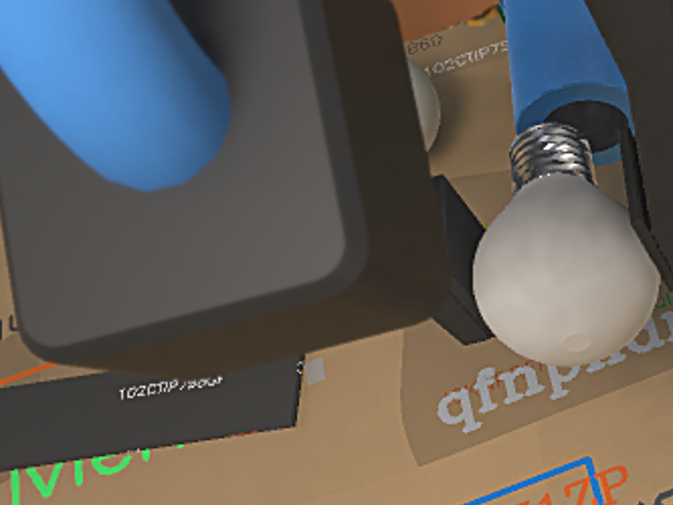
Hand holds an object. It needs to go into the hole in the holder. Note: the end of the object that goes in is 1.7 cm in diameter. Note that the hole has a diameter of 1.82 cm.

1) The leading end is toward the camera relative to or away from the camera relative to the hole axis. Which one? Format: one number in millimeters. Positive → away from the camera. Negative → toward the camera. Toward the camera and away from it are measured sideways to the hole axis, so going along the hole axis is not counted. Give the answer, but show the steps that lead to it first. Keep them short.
Leading end at x=549, y=150, hole at x=586, y=127
Gap along the axis ≈ 3.9 mm
Pushed straight in, it lands at x=548, y=136
Its miss has a component of 5.5 px away from the camera
Scale that way ≈ 2.94 px/mm
Offset = 5.5 / 2.94 = 1.9 mm
Answer: 1.9

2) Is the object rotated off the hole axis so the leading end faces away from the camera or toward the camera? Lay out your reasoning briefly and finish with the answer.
If it were straight, the object would be seen about 52° from end-on
It's seen about 41° from end-on
Its tail end leans 52 - 41 = 11° toward the camera, so its leading end points away from the camera
Answer: away

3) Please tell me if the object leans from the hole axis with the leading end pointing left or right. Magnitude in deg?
left, 1 degree

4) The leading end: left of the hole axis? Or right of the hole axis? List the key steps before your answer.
Leading end at x=549, y=150, hole at x=586, y=127
Gap along the axis ≈ 3.9 mm
Pushed straight in, it lands at x=548, y=136
Its miss has a component of 38.6 px left
Scale that way ≈ 4.84 px/mm
Offset = 38.6 / 4.84 = 8.0 mm
Answer: left
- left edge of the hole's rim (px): x=542, y=131
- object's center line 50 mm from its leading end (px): x=574, y=322
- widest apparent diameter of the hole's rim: 87 px
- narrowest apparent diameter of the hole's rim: 53 px
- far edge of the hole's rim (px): x=588, y=153
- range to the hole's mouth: 29.6 cm
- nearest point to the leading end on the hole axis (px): x=587, y=142
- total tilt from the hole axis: 11 degrees
